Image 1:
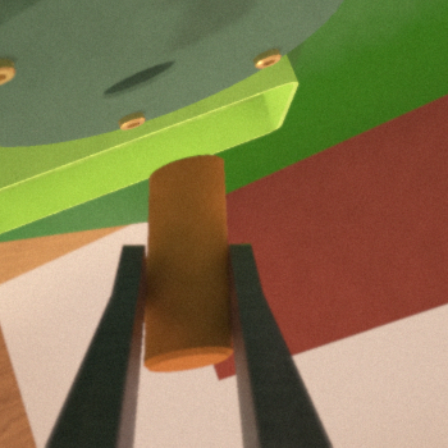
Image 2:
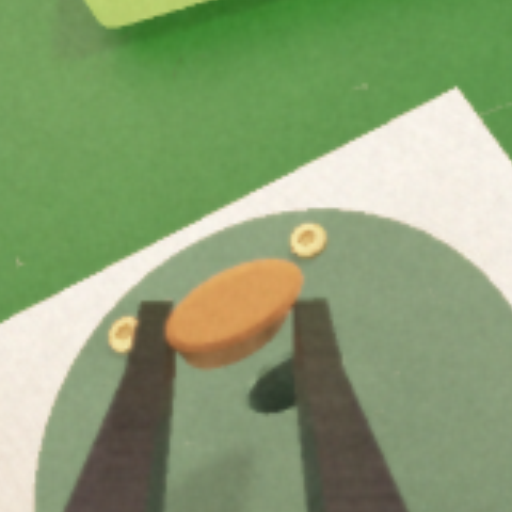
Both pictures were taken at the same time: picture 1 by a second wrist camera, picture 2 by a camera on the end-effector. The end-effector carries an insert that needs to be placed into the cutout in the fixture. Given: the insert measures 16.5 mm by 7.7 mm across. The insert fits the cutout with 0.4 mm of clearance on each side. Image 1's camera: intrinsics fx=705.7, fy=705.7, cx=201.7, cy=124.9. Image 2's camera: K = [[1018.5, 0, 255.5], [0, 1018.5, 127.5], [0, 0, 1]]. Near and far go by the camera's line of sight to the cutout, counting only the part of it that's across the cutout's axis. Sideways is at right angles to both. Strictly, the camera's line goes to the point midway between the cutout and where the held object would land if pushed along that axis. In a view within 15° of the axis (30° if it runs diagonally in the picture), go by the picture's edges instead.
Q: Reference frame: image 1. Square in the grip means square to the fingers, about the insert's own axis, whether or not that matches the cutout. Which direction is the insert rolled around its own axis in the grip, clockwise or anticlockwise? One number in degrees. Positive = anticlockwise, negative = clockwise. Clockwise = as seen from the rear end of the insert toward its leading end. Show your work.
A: Across its leading end, its midline runs from (155, 175) to (218, 157)
Square in the fingers, that would run from (150, 167) to (221, 166)
So it's rolled about 27° anticlockwise
Final answer: 27
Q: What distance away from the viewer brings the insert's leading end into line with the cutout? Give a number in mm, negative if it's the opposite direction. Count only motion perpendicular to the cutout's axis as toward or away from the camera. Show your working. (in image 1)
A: Image 1: leading end at (186, 166), cutout at (140, 80)
Image 2: leading end at (234, 334), cutout at (293, 379)
Let g be the gap along the axis, d the offset away from image 1's camera, and s the offset to the right in image 1
s ≈ 2.5 mm
In image 1 it looks 19.7 mm out along the axis: 0.95 g + 0.31 d = 19.7
In image 2 it looks 10.3 mm out along the axis: 0.51 g + 0.77 d + 0.39 s = 10.3
Solving: g = 21.4 mm, d = -2.1 mm
Final answer: 2.1
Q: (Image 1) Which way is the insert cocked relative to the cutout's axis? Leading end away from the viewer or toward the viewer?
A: Away
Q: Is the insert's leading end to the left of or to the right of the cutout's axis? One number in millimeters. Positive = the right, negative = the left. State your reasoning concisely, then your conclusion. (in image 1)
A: Leading end at (186, 166), cutout at (140, 80)
Gap along the axis ≈ 21.4 mm
Pushed straight in, it lands at (150, 73)
Its miss has a component of 11.9 px to the right
Scale that way ≈ 4.72 px/mm
Offset = 11.9 / 4.72 = 2.5 mm
Final answer: 2.5
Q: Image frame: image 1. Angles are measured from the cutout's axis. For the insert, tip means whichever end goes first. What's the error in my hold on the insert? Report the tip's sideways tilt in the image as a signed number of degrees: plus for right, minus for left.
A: 17°
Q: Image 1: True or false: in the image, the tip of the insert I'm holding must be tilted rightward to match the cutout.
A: False
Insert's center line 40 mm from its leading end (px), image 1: (187, 361)
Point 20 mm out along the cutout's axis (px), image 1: (172, 166)
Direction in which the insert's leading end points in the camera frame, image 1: [-0.02, -0.78, 0.62]
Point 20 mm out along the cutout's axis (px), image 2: (252, 322)
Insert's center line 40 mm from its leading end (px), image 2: (234, 305)
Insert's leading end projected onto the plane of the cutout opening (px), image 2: (279, 393)
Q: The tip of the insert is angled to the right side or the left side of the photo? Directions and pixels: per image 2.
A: It is angled to the left side.
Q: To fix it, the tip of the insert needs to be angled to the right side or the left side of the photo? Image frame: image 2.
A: It needs to be angled to the right side.
